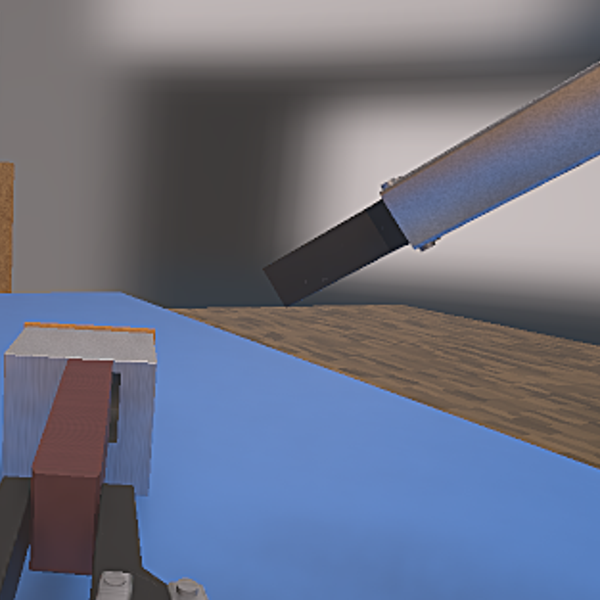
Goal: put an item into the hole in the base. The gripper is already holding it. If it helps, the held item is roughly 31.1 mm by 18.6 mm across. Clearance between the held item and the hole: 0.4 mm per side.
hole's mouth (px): (96, 406)
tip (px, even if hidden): (89, 394)
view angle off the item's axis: 18.6 deg

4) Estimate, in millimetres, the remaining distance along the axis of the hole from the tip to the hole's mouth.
Hard to tell at this size: roughly 0 to 31 mm. A closer look would help.
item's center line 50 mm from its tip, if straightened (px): (80, 432)
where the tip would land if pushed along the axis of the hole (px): (90, 389)

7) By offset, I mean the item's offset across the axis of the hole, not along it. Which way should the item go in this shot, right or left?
It should go right.

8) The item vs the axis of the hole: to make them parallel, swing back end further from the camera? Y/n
no

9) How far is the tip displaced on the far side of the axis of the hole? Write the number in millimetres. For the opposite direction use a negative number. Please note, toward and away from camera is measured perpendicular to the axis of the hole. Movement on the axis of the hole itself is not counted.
-7
